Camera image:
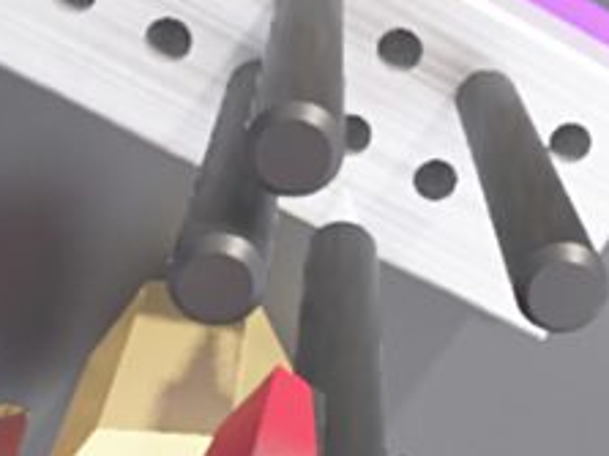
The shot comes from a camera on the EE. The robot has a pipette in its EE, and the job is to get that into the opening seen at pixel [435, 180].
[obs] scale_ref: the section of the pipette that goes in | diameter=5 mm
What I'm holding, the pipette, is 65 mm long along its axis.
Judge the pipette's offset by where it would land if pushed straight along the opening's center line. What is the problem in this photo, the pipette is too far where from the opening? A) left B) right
A
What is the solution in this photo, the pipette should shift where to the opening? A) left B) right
B
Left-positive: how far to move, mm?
-11 mm
